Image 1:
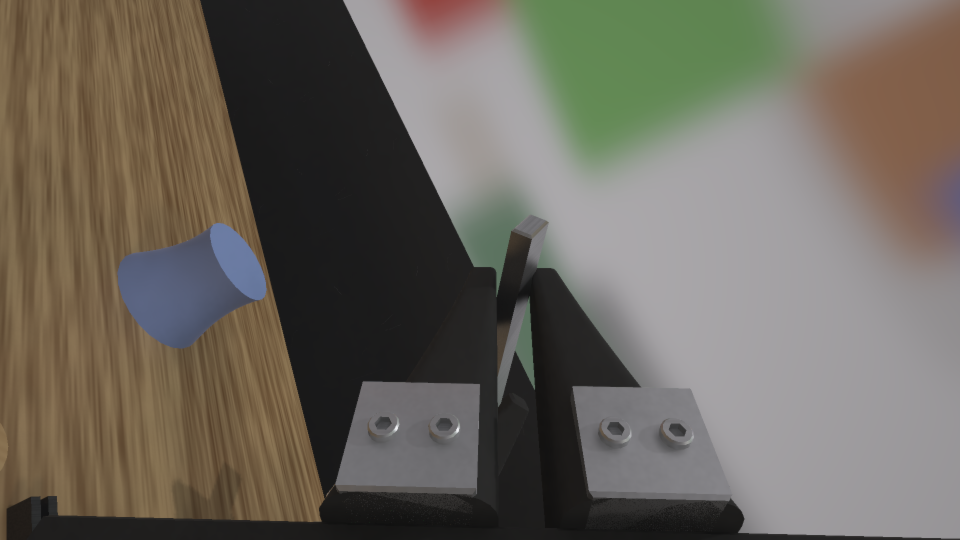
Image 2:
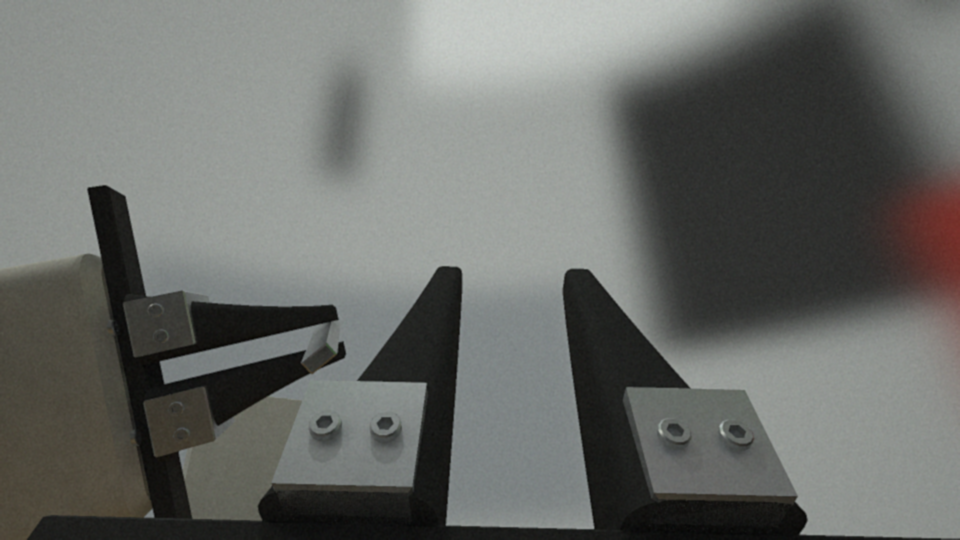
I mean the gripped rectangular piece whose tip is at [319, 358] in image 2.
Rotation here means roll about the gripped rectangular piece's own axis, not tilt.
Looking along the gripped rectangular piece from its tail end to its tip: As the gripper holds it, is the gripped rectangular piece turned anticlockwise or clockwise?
clockwise
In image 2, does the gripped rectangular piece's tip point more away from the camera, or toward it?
toward
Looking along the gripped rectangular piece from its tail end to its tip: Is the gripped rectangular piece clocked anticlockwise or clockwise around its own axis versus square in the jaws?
clockwise
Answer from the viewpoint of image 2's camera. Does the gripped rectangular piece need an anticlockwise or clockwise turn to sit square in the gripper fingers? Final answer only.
clockwise
